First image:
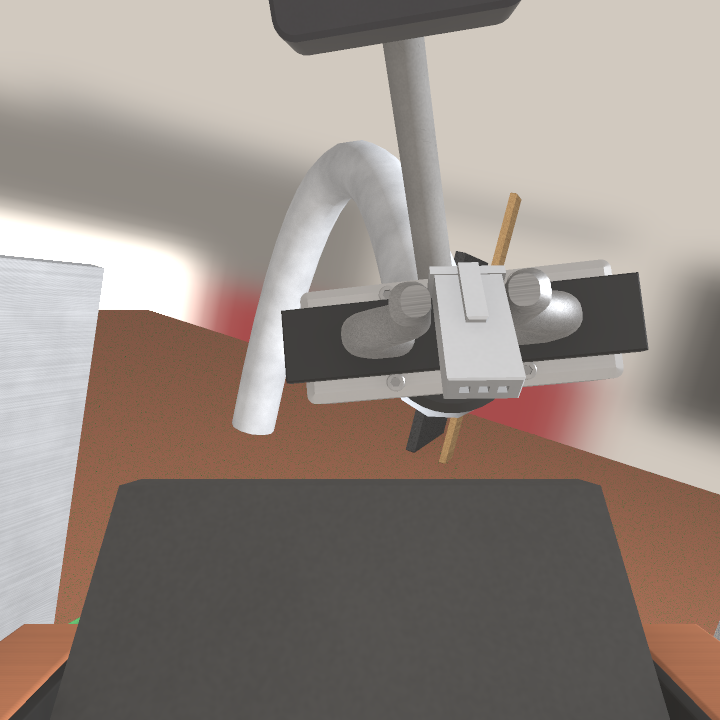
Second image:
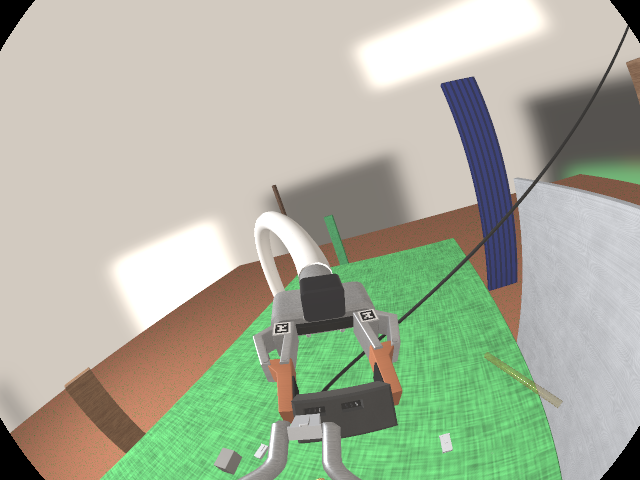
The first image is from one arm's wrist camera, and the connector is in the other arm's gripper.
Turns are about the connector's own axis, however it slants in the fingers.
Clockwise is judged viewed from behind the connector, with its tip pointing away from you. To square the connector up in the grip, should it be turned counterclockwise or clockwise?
clockwise
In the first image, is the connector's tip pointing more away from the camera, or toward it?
toward
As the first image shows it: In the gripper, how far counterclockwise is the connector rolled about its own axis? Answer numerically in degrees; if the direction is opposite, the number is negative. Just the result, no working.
-7
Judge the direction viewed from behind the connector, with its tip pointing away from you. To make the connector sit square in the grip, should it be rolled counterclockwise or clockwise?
clockwise
